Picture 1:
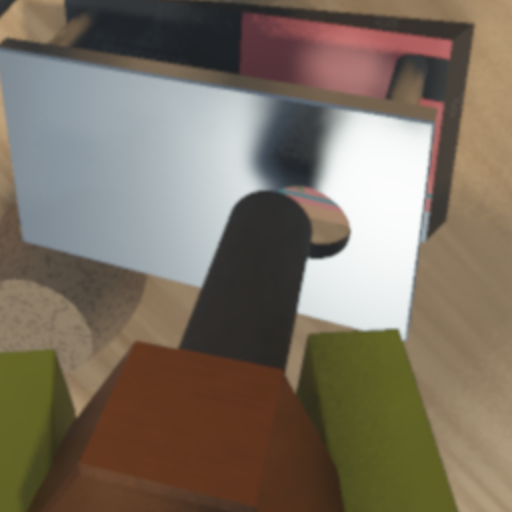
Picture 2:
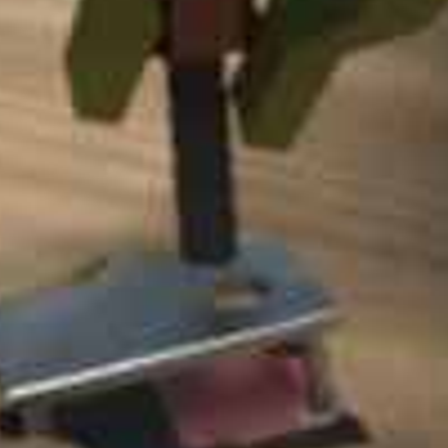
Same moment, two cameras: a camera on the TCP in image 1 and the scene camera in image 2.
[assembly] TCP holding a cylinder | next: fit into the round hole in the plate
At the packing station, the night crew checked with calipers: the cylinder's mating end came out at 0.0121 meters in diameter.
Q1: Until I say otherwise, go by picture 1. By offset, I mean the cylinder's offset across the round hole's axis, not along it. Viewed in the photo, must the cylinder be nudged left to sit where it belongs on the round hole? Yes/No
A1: No

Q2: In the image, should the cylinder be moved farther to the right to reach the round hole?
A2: Yes

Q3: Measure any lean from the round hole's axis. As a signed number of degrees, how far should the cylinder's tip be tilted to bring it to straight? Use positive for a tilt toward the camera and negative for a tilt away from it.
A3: +11°

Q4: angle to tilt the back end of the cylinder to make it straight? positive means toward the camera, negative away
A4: -11°

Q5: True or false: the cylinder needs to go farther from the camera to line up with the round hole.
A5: True

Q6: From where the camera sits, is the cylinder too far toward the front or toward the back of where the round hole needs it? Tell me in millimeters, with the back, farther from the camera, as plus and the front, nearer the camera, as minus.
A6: -3.0 mm

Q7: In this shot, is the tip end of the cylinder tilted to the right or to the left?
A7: It's tilted to the left.

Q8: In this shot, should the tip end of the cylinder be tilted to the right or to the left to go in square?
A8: It should be tilted to the right.
